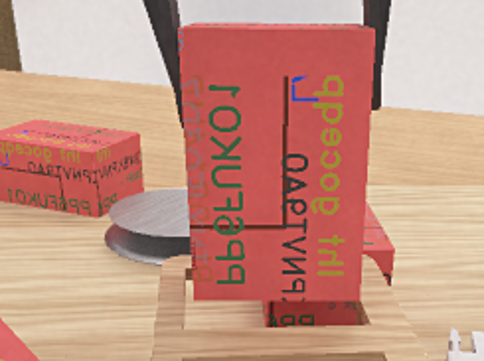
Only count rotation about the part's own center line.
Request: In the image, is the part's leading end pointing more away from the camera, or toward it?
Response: away
